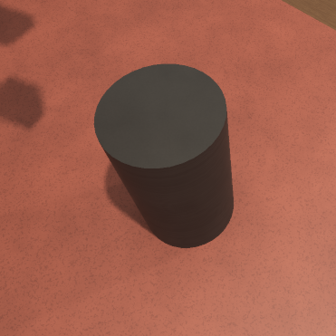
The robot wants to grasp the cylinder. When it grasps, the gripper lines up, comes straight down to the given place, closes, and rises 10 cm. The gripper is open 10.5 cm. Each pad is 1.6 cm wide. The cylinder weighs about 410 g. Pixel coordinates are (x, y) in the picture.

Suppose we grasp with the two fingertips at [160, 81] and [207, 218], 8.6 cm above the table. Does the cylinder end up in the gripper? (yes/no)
yes
